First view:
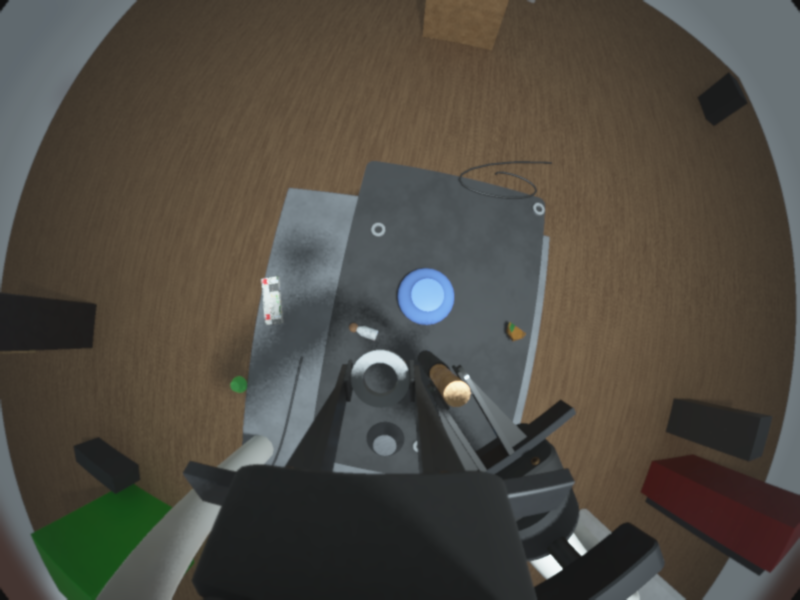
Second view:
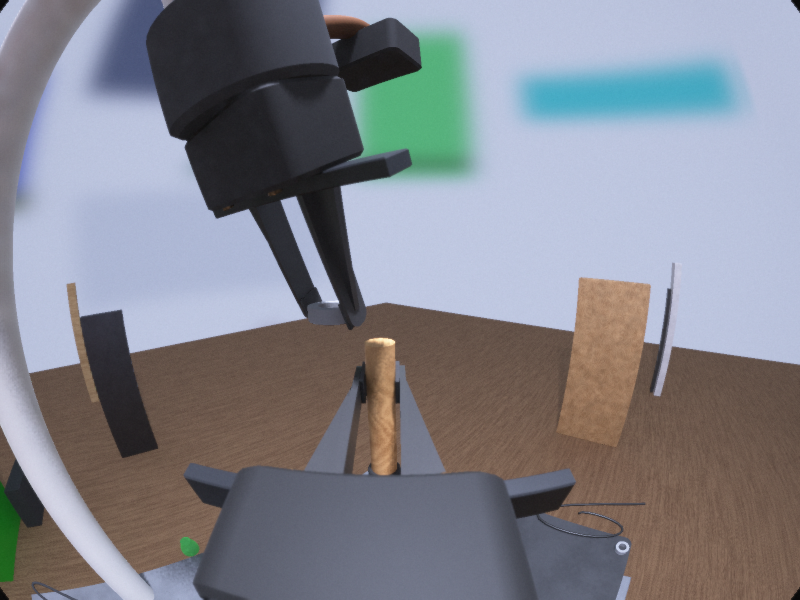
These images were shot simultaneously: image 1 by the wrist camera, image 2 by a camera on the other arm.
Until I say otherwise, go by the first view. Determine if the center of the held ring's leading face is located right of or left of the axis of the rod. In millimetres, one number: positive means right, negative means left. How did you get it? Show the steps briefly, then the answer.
Leading end at x=381, y=376, rod at x=457, y=394
Gap along the axis ≈ 3.6 mm
Pushed straight on, it lands at x=381, y=375
Its miss has a component of 76.3 px left
Scale that way ≈ 2.28 px/mm
Offset = 76.3 / 2.28 = 33.5 mm
Final answer: -33.5
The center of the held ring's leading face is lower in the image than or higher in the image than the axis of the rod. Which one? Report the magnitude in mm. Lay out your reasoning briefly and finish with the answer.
Leading end at x=381, y=376, rod at x=457, y=394
Gap along the axis ≈ 3.6 mm
Pushed straight on, it lands at x=381, y=375
Its miss has a component of 20.0 px up in the image
Scale that way ≈ 2.22 px/mm
Offset = 20.0 / 2.22 = 9.0 mm
Final answer: higher, 9.0 mm
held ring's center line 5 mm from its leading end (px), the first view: x=380, y=378
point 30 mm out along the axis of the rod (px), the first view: x=473, y=412
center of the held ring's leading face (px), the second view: x=333, y=319
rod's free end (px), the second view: x=379, y=342
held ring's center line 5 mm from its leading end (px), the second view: x=332, y=309
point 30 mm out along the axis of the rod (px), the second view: x=377, y=264
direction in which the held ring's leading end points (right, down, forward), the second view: [0.00, 0.99, 0.17]
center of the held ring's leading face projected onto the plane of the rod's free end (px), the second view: x=333, y=326
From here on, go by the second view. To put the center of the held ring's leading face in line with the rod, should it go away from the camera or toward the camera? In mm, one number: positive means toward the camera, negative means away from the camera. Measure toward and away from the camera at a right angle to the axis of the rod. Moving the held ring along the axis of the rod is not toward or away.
+28.6
